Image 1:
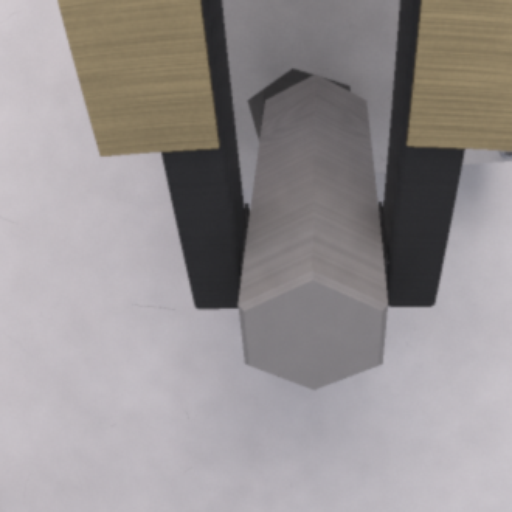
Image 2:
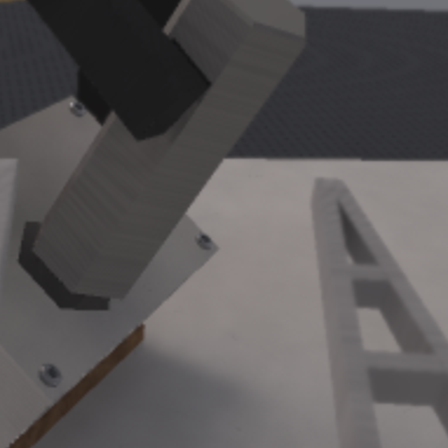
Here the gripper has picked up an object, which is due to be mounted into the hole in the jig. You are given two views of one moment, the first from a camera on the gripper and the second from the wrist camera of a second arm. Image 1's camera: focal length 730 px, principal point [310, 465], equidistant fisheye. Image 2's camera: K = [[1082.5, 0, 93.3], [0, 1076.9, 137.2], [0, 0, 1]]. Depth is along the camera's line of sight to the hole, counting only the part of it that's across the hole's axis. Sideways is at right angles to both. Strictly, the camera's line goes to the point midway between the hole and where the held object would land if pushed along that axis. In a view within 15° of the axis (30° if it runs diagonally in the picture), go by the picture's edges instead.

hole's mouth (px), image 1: [303, 115]
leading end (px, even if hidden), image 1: [316, 122]
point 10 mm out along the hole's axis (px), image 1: [303, 134]
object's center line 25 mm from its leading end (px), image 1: [315, 162]
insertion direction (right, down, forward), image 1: [0.00, -0.88, 0.47]
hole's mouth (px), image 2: [66, 265]
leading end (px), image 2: [81, 260]
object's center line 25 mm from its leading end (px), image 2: [121, 200]
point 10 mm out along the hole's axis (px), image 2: [85, 245]
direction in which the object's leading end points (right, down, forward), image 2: [-0.46, 0.74, 0.49]
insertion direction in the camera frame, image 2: [-0.56, 0.65, 0.52]
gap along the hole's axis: 2.3 mm
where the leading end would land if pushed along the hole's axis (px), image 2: [76, 265]
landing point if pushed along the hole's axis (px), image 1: [316, 118]

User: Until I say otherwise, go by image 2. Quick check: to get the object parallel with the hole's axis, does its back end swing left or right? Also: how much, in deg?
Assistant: 8° right

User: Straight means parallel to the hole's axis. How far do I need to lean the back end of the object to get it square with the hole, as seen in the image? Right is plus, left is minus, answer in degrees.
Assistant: 8°

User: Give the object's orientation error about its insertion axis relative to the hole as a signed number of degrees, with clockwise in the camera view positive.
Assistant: 9°

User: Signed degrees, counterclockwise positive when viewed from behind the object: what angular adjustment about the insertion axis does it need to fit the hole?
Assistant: +9

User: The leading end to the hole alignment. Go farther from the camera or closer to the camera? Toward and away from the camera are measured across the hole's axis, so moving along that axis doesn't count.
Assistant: closer

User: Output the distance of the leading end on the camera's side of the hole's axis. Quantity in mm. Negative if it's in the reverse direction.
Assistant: -3.5

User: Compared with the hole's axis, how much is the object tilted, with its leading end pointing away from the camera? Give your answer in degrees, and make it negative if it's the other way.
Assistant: -1

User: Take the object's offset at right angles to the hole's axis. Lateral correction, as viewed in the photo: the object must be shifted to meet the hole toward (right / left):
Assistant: Left

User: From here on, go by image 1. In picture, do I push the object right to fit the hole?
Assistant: No

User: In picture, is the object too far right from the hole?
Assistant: Yes
